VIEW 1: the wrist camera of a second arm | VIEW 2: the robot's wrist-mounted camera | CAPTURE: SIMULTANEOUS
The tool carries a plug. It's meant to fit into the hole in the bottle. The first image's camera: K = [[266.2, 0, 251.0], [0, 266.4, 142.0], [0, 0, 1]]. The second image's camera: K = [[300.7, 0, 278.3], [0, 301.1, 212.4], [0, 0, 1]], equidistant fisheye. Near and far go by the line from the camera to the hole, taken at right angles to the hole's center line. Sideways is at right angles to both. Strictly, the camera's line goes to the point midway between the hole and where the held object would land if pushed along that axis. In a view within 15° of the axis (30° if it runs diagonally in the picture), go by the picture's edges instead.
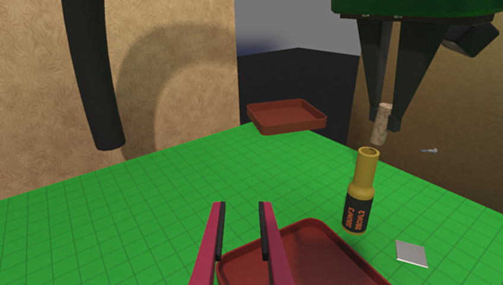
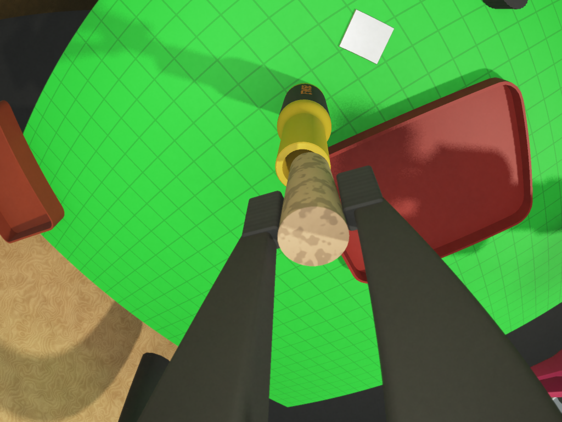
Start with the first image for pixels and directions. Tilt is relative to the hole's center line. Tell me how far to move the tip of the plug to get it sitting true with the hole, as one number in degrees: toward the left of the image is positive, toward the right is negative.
-5°
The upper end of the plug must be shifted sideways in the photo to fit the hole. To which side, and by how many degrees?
Left, 5°
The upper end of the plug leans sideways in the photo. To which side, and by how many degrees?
Right, 5°
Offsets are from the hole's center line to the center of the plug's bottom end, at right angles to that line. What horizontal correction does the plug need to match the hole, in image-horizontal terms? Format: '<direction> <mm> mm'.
left 5.3 mm
